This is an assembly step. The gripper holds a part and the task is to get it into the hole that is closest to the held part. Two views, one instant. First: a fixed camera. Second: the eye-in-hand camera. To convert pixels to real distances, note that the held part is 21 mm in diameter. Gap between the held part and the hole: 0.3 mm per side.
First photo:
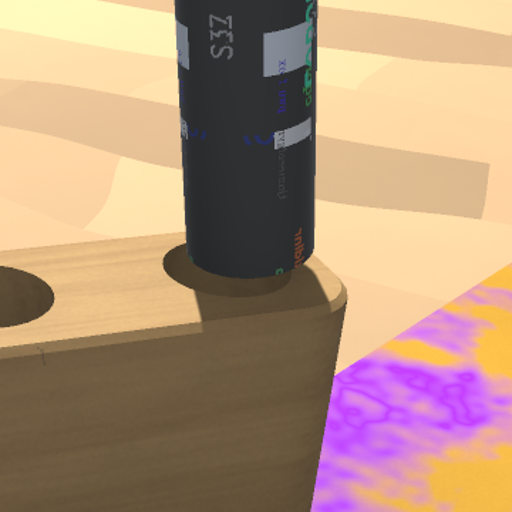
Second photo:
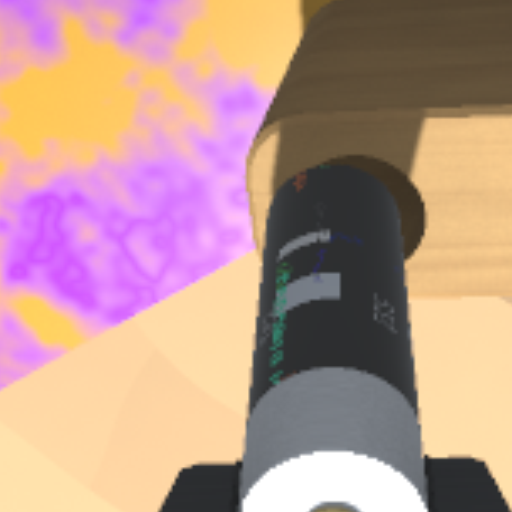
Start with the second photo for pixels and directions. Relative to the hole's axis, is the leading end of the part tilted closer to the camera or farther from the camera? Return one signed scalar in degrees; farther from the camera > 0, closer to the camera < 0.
+2
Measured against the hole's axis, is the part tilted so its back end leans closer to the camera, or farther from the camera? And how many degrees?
2° closer
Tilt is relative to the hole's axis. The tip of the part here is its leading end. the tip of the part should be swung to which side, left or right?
right
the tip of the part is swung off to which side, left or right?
left
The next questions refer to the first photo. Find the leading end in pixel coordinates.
x=250, y=249
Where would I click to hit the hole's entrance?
x=227, y=267
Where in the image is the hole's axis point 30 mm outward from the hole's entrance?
x=247, y=89
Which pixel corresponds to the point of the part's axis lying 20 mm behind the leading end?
x=248, y=134
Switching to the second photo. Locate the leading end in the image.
x=333, y=223
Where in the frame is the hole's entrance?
x=358, y=216
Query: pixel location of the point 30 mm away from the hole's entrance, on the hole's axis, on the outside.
x=331, y=318
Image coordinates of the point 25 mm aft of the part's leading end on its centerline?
x=333, y=308
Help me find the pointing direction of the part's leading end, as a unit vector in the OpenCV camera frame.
[0.00, -0.37, 0.93]
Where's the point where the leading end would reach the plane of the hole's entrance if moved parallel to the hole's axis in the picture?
x=336, y=213
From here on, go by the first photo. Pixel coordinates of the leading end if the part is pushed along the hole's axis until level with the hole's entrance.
x=247, y=266
